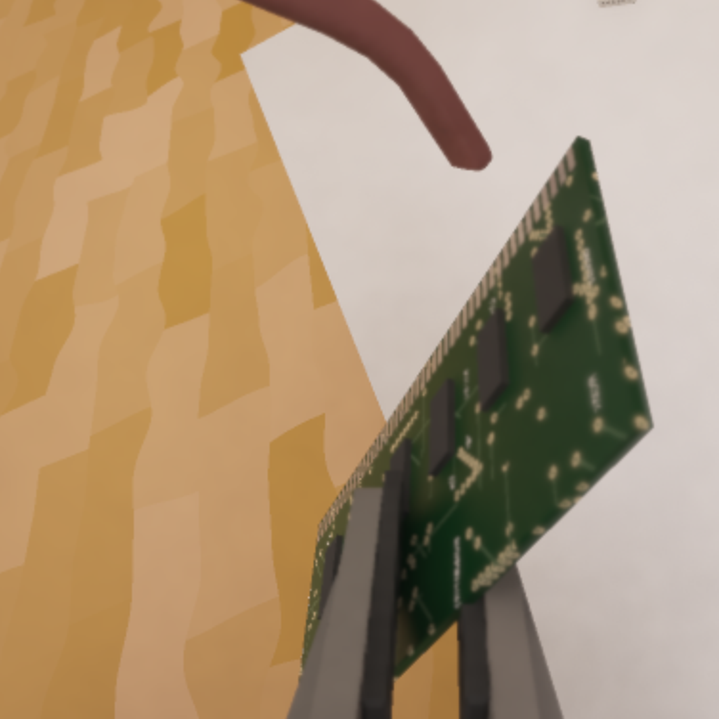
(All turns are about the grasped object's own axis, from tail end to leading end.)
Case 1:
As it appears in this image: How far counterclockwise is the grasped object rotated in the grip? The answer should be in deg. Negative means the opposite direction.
-22.4
